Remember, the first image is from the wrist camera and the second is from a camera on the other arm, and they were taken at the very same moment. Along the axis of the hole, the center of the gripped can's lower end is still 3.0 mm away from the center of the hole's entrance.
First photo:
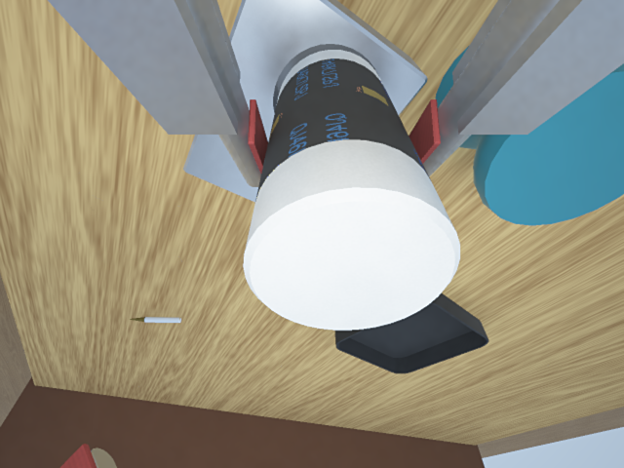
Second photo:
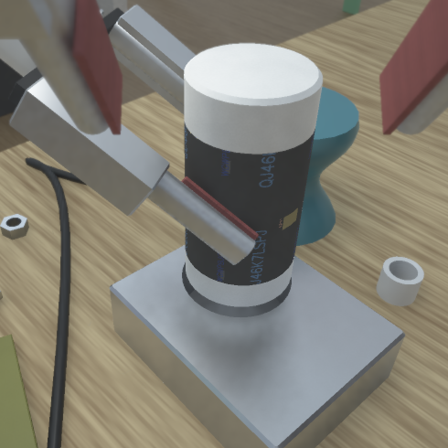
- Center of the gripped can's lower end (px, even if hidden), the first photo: (330, 108)
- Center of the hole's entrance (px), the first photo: (327, 106)
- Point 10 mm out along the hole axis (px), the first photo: (328, 114)
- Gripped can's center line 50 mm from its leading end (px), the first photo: (336, 154)
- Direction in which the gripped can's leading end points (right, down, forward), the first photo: [0.00, -0.69, 0.72]
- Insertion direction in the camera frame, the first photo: [-0.01, -0.70, 0.71]
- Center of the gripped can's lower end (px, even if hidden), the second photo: (238, 269)
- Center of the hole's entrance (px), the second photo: (236, 275)
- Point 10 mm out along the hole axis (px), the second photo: (237, 262)
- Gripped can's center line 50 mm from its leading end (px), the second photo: (243, 197)
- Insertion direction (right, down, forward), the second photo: [-0.03, 0.78, 0.63]
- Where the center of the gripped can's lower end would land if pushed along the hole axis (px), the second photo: (237, 273)
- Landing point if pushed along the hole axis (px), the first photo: (330, 106)
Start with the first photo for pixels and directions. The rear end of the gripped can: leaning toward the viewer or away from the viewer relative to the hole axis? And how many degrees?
Toward, 0.6°
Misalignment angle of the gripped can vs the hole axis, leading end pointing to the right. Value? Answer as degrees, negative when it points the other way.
0.4
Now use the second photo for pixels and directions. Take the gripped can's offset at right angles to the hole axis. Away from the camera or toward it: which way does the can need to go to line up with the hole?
toward
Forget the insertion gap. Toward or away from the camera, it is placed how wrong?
Too far away from the camera
